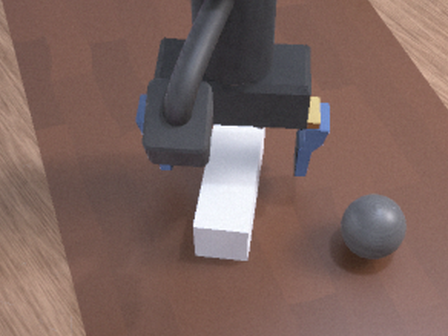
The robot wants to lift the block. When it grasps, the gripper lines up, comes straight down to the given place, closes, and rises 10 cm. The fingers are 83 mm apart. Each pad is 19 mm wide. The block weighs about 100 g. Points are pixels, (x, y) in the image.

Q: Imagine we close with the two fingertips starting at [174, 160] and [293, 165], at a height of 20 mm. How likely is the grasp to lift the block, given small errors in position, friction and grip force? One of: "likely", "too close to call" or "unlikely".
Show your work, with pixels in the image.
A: Way in: clear.
The fingers overlap it by 12 mm from their tips.
Width at the pads: 35 mm
Once gripped, the pads press on it head-on.
Weight: about 100 g
Center of mass: [231, 182], 14 mm horizontally from the middle of where it's gripped
The pads can hold that.
Answer: likely
